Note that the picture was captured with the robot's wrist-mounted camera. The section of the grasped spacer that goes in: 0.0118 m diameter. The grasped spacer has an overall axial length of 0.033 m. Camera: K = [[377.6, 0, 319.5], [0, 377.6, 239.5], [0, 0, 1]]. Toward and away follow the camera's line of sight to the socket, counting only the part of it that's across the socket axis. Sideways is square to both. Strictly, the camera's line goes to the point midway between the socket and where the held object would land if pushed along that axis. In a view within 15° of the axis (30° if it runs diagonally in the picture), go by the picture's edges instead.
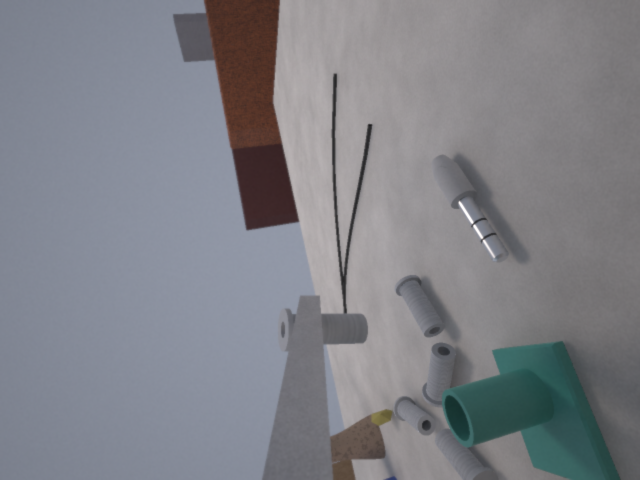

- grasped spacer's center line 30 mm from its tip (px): [290, 329]
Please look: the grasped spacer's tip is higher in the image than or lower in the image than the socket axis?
higher
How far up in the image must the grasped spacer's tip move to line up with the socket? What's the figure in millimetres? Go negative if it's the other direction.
-38.5
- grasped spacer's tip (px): [361, 328]
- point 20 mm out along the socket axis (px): [403, 433]
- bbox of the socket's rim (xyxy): [444, 395, 469, 441]
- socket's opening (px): [456, 417]
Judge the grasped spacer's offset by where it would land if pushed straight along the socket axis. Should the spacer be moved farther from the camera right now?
No
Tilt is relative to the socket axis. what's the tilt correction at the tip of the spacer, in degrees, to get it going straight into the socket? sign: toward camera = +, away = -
+12.5°
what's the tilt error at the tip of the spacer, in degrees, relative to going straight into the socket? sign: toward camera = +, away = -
-12.5°
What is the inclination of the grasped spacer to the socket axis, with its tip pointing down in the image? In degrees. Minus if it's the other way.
9.1
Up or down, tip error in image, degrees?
Down 9.1°
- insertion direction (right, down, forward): [0.96, -0.17, 0.21]
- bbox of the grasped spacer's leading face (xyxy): [355, 313, 368, 343]
